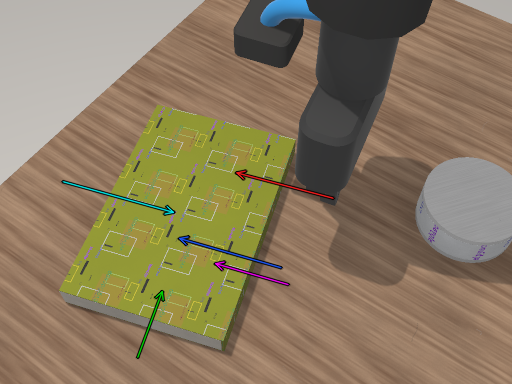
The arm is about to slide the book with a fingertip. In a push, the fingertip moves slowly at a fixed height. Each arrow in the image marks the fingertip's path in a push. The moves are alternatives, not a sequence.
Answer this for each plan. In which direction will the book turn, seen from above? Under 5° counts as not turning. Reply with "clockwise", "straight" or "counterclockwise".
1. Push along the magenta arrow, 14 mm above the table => clockwise
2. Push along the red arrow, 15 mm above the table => counterclockwise
